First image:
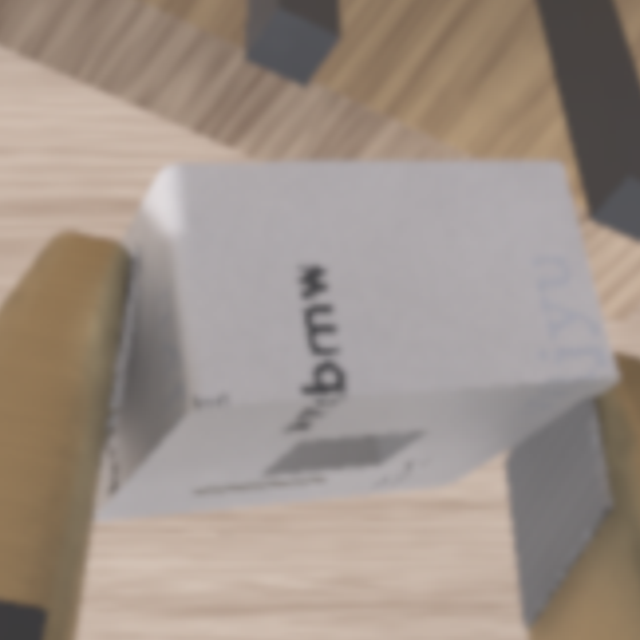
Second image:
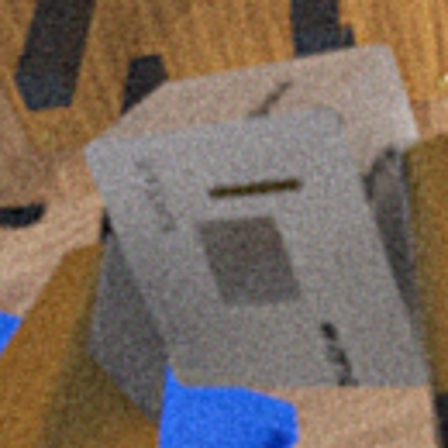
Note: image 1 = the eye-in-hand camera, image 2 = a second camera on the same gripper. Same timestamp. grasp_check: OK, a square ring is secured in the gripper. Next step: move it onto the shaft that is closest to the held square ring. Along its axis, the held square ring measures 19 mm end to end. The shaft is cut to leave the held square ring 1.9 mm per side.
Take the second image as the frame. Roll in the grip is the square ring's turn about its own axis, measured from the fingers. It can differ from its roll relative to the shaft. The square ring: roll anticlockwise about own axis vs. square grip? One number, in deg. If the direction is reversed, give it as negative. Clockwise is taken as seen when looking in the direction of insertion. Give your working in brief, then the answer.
Across its leading end, its midline runs from [266, 63] to [348, 297]
Square in the fingers, that would run from [259, 65] to [355, 296]
So it's rolled about 4° clockwise
Final answer: -4

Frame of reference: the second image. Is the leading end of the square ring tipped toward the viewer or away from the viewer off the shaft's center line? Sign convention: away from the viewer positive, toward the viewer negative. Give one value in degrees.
17

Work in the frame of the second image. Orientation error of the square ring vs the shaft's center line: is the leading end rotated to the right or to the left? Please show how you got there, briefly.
Leading end at [308, 183]
10 mm back along its center line: [278, 222]
If it were straight, that would be at [311, 242]
The difference has a component of 31.4 px to the left
At about 7.95 px/mm, that's 31.4 / 7.95 = 3.9 mm
Its tail end leans asin(3.9 / 10) = 23° that way, so its leading end points to the right
Final answer: Right

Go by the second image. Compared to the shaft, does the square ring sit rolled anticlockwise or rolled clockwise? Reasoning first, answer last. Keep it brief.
Across its leading end, its midline runs from [266, 63] to [348, 297]
Matched to the shaft, that would run from [294, 61] to [321, 295]
So it's rolled about 13° anticlockwise
Final answer: Anticlockwise
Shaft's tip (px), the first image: [292, 48]
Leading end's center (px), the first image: [308, 242]
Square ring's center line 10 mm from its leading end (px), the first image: [325, 350]
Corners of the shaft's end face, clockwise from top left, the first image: [278, 7], [341, 38], [305, 88], [243, 59]
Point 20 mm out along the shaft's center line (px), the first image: [290, 169]
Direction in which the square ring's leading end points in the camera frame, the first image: [-0.16, -0.86, 0.48]
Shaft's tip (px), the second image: [318, 52]
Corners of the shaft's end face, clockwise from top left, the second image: [290, 37], [338, 30], [345, 66], [299, 73]
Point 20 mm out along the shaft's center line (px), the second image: [324, 143]
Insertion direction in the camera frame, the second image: [-0.01, -0.60, 0.80]
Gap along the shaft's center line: 27.9 mm
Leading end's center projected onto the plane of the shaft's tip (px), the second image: [302, 50]
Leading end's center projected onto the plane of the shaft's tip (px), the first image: [307, 64]

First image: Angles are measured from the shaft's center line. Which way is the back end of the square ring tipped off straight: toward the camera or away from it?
The back end is tipped away from the camera.

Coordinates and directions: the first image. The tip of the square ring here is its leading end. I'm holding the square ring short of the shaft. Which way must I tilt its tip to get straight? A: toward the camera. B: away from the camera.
B
